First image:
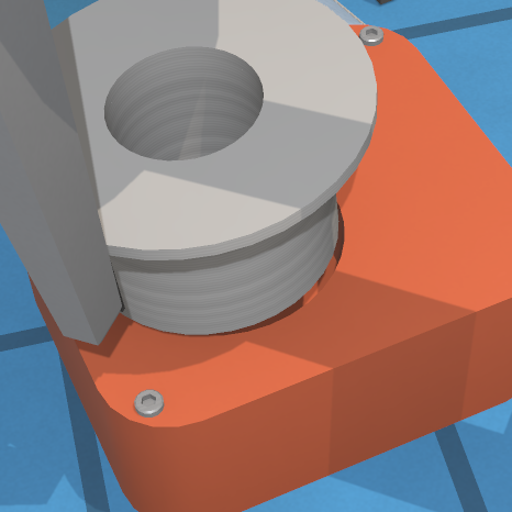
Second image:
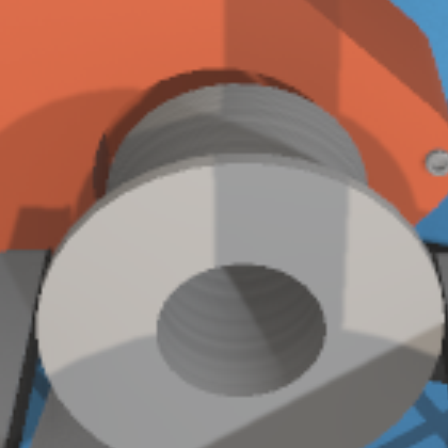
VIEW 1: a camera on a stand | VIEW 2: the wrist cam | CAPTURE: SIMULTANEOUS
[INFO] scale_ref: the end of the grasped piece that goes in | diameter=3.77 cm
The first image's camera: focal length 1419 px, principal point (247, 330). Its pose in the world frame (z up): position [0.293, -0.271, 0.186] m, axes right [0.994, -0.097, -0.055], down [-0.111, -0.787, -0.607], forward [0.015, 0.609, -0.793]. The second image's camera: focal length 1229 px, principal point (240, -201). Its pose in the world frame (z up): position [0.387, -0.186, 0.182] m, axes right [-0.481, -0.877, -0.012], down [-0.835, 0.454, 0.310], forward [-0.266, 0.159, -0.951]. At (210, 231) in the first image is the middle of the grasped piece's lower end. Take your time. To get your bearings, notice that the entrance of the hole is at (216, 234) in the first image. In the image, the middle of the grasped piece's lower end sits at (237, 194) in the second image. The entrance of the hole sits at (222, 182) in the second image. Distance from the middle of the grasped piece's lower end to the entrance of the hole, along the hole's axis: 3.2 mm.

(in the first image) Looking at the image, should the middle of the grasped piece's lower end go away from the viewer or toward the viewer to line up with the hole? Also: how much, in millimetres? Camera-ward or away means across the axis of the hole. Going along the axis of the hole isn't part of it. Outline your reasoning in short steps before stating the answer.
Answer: The first image: leading end at (210, 231), hole at (216, 234)
The second image: leading end at (237, 194), hole at (222, 182)
Let g be the gap along the axis, d the offset away from the first image's camera, and s the offset to the right in the first image
s ≈ -0.9 mm
In the first image it looks 0.5 mm out along the axis: 0.66 g + 0.75 d = 0.5
In the second image it looks 2.3 mm across the axis (right is positive): -0.86 d - 0.52 s = 2.3
Solving: g = 3.2 mm, d = -2.1 mm
=> away, 2.1 mm
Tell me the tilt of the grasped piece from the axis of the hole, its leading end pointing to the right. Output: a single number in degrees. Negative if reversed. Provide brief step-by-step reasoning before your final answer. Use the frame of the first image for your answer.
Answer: Leading end at (210, 231)
20 mm back along its center line: (190, 134)
If it were straight, that would be at (198, 133)
The difference has a component of 8.7 px to the left
At about 7.4 px/mm, that's 8.7 / 7.4 = 1.2 mm
Its tail end leans asin(1.2 / 20) = 3° that way, so its leading end points to the right
=> 3
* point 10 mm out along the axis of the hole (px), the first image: (211, 188)
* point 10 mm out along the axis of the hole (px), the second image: (220, 226)
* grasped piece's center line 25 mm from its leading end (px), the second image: (240, 325)
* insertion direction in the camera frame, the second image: [0.01, -0.31, 0.95]
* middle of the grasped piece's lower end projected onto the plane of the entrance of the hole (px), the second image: (237, 181)
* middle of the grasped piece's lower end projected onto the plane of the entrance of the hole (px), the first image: (211, 245)
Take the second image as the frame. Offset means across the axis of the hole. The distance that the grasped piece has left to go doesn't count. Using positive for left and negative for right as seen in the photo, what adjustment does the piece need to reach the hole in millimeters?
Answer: +2.3 mm
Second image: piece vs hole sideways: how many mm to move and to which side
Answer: 2.3 mm, left
